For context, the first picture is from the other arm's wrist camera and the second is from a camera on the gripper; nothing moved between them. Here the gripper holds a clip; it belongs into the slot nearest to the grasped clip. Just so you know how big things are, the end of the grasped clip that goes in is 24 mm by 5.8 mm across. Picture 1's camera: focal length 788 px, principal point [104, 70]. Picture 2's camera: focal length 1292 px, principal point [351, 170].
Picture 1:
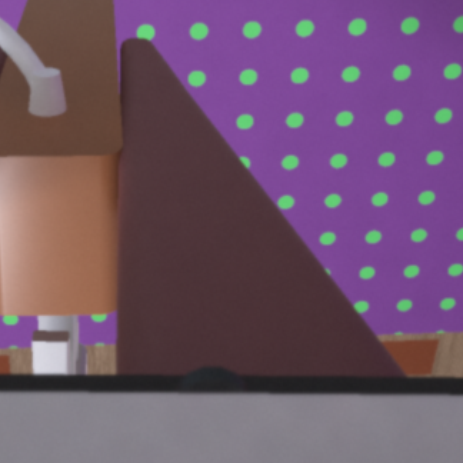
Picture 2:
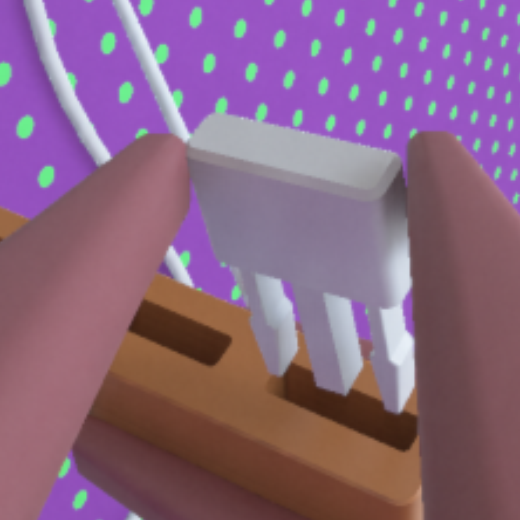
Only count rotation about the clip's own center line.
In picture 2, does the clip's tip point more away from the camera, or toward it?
away
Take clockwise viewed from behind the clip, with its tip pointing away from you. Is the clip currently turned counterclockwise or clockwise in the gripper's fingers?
clockwise
